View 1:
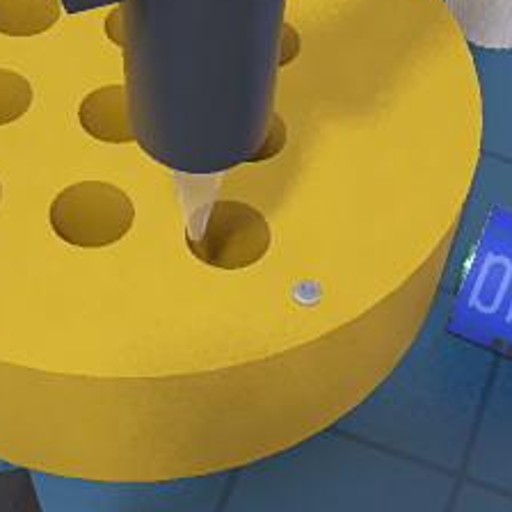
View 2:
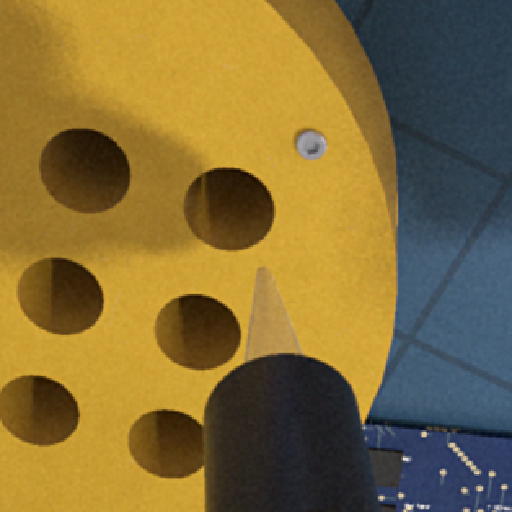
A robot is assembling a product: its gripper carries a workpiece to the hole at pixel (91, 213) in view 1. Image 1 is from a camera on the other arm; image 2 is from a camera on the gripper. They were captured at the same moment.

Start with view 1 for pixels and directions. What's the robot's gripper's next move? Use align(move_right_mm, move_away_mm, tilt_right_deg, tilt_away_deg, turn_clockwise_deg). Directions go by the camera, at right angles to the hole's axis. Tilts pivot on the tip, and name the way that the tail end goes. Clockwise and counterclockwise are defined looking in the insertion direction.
align(-17.1, 11.1, 1, 10, 0)
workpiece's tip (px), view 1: (195, 235)
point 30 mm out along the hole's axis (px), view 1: (84, 92)
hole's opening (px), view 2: (197, 332)
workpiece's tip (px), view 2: (263, 272)
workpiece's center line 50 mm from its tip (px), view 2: (289, 489)
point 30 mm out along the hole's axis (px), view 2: (164, 441)
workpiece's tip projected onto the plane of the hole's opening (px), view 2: (269, 246)
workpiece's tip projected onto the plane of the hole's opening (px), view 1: (194, 266)
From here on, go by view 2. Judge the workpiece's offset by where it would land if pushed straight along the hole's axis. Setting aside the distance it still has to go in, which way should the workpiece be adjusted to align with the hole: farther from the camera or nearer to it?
Farther
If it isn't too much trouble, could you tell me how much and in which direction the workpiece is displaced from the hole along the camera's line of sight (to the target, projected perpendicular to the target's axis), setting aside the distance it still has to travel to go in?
18.9 mm toward the camera
